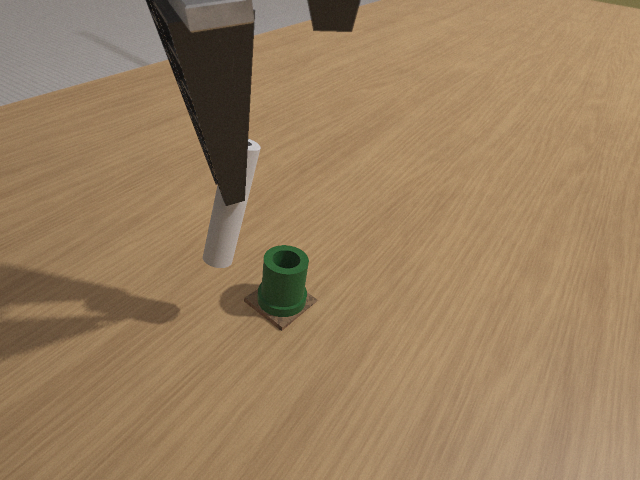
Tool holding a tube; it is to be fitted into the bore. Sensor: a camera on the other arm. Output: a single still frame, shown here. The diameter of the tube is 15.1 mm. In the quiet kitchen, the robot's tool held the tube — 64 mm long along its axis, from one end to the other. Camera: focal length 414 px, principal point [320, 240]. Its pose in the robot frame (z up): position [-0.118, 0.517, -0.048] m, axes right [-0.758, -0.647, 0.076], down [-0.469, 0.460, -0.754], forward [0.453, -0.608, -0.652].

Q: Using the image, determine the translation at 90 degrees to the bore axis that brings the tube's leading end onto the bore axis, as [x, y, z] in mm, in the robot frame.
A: [-18.6, -32.5, -3.0]

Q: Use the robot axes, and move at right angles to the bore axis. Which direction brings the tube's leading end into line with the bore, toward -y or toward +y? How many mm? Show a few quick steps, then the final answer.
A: Move to the right ≈ 36.3 mm, along [-0.70, -0.71, -0.07]
Move further from the camera ≈ 9.7 mm, along [0.71, -0.70, -0.06]
y: 36.3 × -0.71 + 9.7 × -0.7 = -32.6 mm
Final answer: -y, 32.6 mm

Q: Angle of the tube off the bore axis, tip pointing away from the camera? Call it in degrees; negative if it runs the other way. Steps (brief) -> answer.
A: If it were straight, the tube would be seen about 50° from end-on
It's seen about 56° from end-on
Its tail end leans 56 - 50 = 6° further from the camera, so its tip points nearer to the camera
Final answer: -6

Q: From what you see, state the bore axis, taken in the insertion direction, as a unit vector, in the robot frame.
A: [0.00, 0.09, -1.00]

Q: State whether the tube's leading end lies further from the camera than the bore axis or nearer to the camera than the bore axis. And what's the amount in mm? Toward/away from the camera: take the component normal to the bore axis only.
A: Nearer, 9.7 mm

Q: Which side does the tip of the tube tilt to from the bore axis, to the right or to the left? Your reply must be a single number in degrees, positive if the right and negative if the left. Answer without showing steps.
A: -10

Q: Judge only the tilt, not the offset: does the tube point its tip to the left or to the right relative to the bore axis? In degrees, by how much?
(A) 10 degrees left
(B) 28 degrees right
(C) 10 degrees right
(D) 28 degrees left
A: A

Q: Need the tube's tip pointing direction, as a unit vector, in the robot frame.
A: [0.05, 0.29, -0.96]
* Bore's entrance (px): [286, 259]
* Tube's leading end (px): [217, 259]
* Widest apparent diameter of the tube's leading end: 30 px
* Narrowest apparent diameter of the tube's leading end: 16 px
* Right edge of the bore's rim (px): [300, 259]
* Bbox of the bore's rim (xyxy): [272, 250, 300, 268]
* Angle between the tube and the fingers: 23 degrees
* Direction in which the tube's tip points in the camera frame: [-0.30, 0.83, 0.47]
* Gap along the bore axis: 5.9 mm
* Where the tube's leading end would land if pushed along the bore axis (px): [217, 267]
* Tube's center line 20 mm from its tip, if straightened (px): [217, 227]
